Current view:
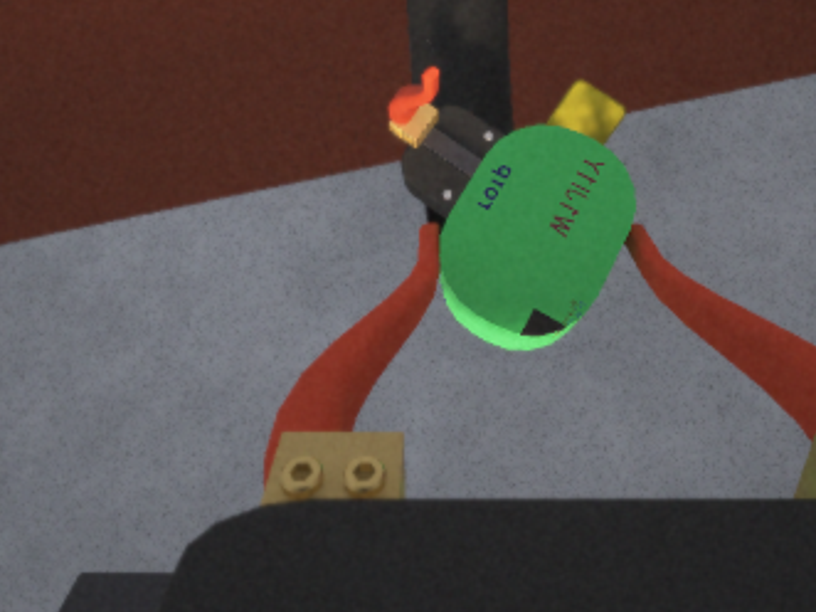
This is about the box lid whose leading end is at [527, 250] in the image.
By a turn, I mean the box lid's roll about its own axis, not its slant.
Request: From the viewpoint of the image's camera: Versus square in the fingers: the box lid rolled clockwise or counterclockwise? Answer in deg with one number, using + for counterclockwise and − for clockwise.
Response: -30
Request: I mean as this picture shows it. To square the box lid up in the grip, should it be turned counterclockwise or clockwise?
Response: Counterclockwise
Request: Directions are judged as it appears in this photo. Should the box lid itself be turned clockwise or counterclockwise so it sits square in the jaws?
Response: Counterclockwise
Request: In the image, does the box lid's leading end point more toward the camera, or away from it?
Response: Away
